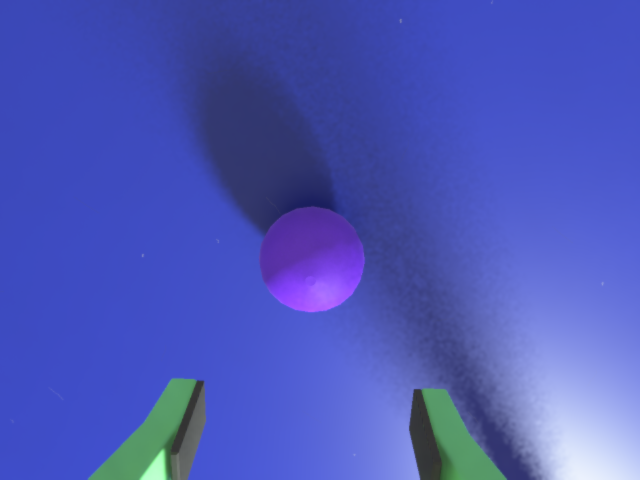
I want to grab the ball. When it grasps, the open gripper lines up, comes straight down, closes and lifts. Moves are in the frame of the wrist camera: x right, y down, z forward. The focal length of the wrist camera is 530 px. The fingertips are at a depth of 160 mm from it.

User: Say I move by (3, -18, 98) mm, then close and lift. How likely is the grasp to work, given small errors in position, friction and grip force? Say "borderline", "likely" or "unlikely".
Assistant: unlikely
